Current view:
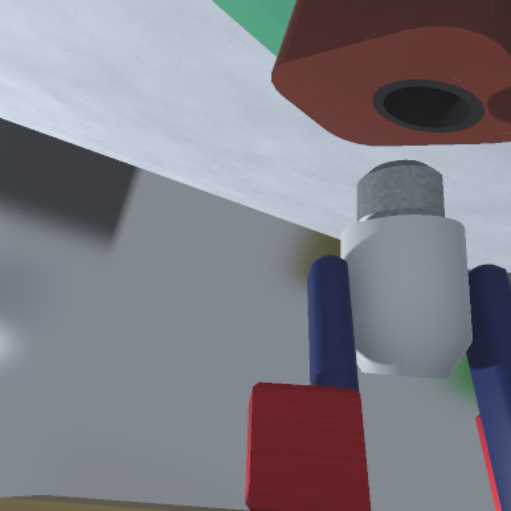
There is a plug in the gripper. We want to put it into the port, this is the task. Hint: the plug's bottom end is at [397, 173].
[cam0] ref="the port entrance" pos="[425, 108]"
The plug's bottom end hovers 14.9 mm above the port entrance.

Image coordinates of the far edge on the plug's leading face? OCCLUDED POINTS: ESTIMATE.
[395, 184]
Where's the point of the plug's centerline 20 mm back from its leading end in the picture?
[400, 262]
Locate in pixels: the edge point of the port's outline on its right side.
[469, 116]
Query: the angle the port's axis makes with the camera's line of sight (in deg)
64°
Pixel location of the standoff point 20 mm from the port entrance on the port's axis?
[394, 196]
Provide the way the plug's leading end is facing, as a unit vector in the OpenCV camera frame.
[0.06, -0.97, 0.22]
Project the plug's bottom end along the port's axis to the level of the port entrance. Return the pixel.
[420, 108]
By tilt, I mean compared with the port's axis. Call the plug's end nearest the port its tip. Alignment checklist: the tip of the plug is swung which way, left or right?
left
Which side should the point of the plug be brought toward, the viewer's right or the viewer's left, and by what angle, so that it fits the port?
The viewer's right, 18°
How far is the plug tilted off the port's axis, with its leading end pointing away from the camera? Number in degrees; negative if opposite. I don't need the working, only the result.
+9
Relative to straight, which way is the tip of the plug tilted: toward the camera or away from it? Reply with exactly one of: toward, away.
away
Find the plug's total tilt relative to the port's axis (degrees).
20°
